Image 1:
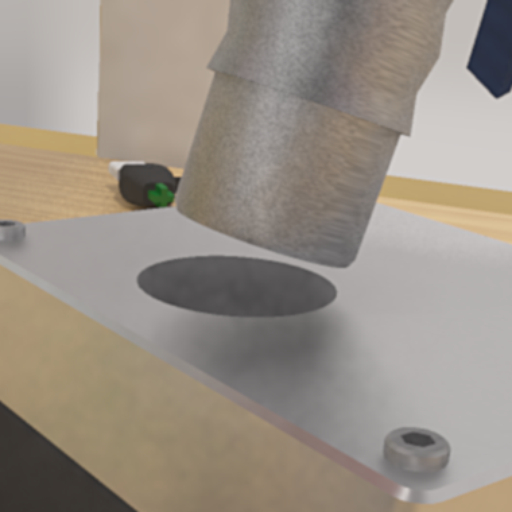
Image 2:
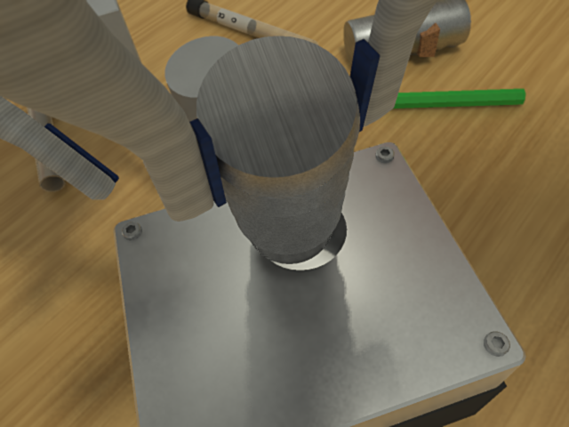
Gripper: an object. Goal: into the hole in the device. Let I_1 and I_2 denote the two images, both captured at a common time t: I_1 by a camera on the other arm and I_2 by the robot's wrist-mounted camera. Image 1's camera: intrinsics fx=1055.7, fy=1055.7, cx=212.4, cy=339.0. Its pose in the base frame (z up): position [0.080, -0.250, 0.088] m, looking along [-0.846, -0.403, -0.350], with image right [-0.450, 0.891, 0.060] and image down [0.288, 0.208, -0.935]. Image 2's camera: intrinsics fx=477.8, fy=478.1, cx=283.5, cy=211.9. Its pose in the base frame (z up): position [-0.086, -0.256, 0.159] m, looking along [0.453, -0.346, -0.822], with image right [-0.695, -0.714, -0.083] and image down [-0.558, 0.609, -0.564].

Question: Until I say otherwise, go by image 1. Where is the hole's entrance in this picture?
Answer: (236, 283)
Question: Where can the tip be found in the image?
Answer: (262, 236)
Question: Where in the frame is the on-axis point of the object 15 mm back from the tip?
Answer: (304, 114)
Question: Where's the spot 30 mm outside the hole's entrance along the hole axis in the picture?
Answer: (254, 29)
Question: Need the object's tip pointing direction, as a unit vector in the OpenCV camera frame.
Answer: [-0.31, 0.93, 0.21]
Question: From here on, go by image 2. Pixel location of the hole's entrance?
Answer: (301, 229)
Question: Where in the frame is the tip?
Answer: (289, 222)
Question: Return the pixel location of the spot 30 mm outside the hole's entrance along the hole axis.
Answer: (293, 156)
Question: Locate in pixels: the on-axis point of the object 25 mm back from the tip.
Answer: (285, 187)
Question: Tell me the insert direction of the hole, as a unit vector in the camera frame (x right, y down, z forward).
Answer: [0.08, 0.56, 0.82]
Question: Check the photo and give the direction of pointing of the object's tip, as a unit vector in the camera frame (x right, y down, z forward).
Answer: [0.05, 0.31, 0.95]
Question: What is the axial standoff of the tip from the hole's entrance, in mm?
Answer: 7
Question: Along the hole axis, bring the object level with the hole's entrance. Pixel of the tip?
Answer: (291, 235)
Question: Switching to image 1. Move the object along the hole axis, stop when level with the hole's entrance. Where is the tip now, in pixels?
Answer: (258, 289)
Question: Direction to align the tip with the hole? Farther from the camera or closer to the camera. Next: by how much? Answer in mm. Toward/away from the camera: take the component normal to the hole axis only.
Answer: 2 mm farther
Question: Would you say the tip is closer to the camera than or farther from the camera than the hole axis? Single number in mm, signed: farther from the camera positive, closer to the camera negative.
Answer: -2
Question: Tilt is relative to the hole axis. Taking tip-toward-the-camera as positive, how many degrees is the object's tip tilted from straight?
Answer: 8 degrees
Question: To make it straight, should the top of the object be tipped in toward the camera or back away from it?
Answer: It should be tipped 8 degrees in toward the camera.
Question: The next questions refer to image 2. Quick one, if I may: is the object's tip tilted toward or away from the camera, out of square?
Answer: Away
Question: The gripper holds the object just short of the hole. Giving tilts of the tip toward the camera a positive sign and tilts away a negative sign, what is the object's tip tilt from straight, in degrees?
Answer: -16°
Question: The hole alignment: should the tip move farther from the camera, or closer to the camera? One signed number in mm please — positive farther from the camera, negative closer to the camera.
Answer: +2
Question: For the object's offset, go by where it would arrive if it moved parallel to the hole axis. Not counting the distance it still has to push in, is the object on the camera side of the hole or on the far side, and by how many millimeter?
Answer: On the camera side, 2 mm.
